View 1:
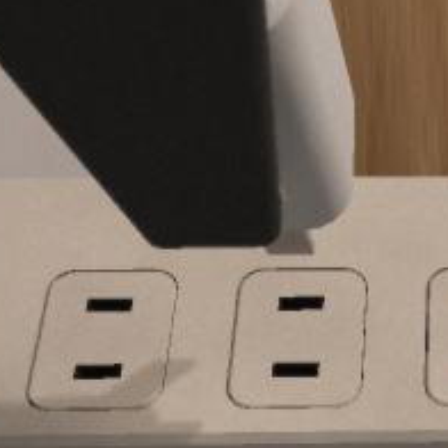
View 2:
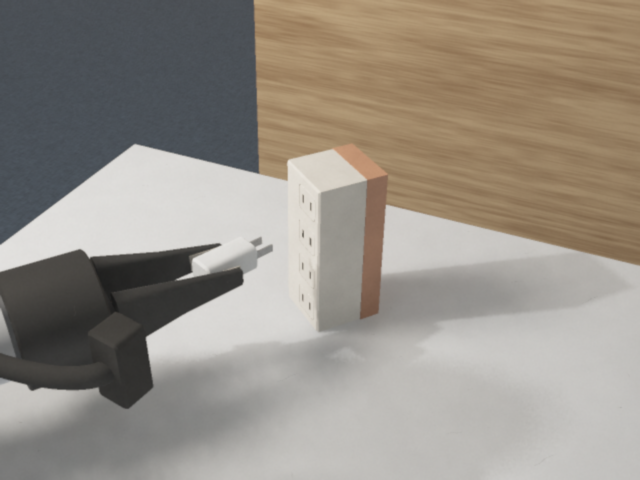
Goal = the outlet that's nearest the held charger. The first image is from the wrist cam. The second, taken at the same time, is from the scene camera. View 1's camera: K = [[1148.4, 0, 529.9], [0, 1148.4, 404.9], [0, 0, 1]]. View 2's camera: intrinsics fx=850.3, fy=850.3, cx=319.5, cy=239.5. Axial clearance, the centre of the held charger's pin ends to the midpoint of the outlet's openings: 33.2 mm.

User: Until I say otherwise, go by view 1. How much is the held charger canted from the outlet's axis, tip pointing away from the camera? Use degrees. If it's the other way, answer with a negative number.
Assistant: +13
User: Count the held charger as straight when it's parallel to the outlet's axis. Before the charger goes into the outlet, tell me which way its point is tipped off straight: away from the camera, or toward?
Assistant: Away
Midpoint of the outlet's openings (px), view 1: (298, 335)
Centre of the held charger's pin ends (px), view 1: (293, 207)
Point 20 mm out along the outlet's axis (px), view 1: (277, 265)
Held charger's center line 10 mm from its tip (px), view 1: (279, 176)
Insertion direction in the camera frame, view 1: [-0.02, 0.47, 0.88]
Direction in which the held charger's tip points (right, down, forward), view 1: [-0.02, 0.24, 0.97]
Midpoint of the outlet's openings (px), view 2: (306, 237)
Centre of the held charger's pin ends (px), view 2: (267, 243)
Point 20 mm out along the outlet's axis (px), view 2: (283, 244)
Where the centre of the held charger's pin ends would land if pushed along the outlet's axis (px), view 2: (306, 232)
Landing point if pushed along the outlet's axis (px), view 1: (326, 333)
